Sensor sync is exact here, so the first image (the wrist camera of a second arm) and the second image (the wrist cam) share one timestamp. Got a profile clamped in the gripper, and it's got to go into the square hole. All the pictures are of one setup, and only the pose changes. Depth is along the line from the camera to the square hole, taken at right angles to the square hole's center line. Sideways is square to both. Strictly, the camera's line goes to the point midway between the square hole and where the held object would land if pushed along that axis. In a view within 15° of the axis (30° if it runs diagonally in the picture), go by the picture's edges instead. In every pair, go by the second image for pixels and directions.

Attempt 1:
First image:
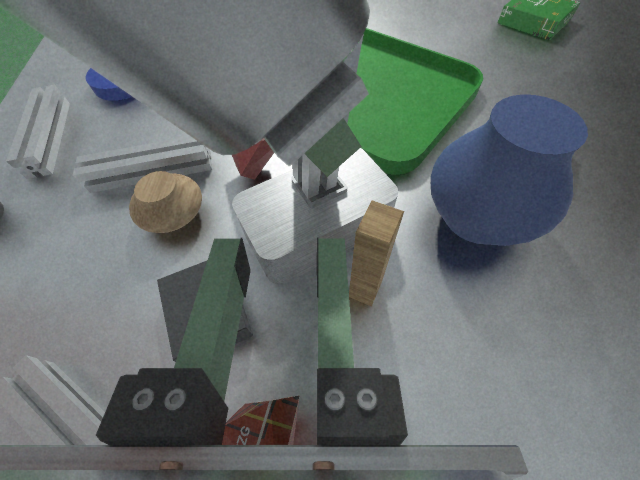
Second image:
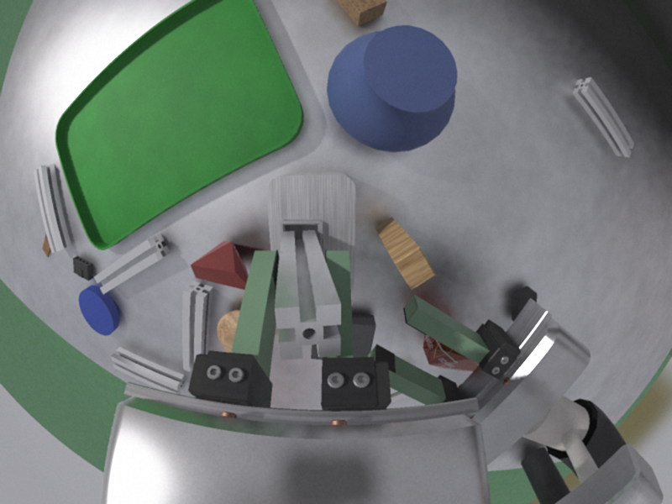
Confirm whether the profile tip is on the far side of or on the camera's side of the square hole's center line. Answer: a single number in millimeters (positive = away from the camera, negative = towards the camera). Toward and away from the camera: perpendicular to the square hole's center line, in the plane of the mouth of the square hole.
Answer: 3

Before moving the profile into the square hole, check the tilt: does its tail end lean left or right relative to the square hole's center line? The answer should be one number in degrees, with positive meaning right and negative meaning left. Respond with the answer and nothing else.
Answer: 8

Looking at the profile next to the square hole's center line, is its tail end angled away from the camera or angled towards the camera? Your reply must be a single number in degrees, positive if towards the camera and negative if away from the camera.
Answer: 4

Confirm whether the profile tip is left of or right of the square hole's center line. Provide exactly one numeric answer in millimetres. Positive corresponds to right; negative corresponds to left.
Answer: 0

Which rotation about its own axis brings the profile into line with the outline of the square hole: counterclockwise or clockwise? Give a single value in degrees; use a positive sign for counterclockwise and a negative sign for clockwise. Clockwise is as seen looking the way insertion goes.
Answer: 0
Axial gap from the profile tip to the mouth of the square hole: 2 mm

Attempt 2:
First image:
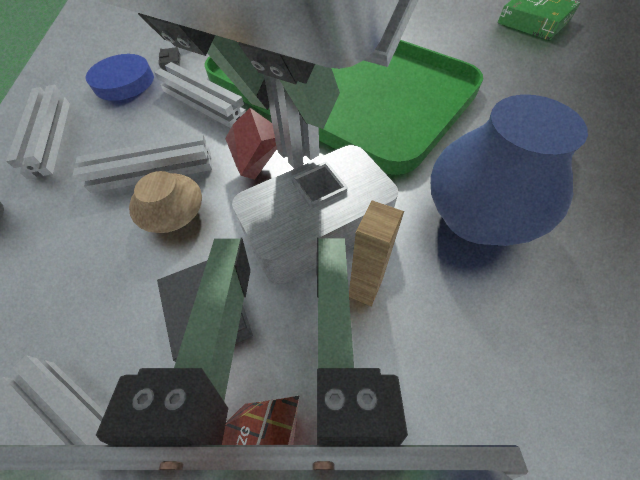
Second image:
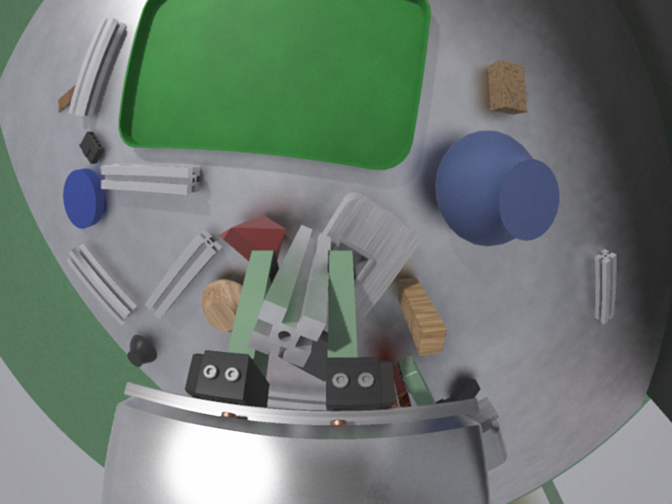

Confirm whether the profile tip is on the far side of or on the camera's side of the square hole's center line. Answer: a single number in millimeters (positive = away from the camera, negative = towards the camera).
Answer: -12

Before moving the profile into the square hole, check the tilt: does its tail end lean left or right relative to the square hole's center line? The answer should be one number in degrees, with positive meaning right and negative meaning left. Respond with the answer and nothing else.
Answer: 0

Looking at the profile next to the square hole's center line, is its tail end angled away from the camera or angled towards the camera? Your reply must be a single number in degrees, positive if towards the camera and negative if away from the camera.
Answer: 0

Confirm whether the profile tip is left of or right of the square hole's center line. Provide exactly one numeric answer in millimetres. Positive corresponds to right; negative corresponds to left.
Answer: -25

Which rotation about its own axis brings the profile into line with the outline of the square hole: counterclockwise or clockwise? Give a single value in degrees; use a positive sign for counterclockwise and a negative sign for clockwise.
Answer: -7
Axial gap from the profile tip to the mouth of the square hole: 2 mm
